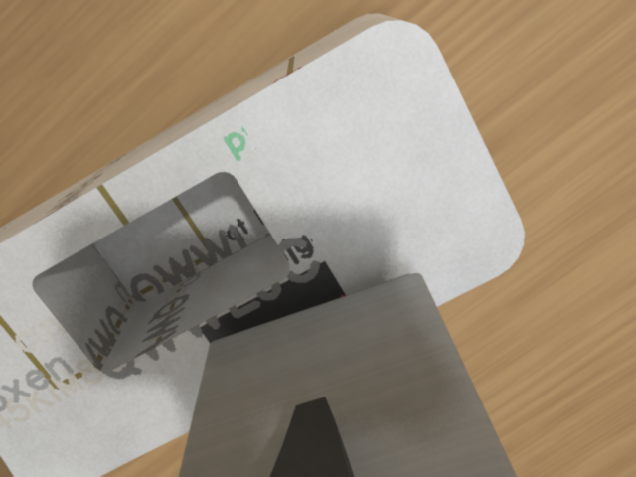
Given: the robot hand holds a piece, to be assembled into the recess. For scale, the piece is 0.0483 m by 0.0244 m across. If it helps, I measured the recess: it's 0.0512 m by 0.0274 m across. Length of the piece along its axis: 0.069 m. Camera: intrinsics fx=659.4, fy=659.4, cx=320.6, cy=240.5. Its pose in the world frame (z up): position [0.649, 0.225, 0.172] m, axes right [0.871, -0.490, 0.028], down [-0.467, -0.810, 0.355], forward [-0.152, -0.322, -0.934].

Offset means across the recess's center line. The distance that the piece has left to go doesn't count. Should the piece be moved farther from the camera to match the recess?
No
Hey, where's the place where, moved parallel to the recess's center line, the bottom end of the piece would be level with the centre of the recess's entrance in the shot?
(330, 341)
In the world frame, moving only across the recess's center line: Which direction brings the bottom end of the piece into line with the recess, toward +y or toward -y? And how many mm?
+y, 32.2 mm
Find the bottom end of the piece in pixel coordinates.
(331, 354)
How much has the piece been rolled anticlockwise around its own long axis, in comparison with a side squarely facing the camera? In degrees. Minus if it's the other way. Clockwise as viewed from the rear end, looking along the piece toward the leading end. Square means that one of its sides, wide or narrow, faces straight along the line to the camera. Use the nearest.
+13
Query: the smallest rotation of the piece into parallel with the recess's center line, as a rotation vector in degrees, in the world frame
[0, -1, 0]
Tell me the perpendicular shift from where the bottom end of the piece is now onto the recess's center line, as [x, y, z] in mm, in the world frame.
[-23.9, 32.2, 0.0]
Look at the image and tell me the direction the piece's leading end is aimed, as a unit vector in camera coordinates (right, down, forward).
[-0.04, -0.35, 0.94]
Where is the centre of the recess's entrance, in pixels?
(161, 277)
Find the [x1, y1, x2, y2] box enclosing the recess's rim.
[26, 166, 295, 375]
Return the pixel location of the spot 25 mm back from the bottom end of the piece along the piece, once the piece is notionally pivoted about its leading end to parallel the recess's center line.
(337, 424)
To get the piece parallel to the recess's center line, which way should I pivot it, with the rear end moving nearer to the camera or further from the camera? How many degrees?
further, 1°
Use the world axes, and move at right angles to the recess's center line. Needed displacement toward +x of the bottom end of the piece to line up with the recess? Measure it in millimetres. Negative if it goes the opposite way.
-23.9
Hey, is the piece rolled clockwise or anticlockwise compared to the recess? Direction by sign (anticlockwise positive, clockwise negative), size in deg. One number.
-10
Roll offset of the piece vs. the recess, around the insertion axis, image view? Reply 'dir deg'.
cw 10
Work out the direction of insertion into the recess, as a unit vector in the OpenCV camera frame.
[-0.03, -0.36, 0.93]
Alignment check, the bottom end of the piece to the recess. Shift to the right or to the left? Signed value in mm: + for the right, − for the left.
-39.0
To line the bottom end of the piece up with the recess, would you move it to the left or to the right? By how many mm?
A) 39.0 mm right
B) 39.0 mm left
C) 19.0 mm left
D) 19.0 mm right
B
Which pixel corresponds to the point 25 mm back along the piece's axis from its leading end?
(339, 423)
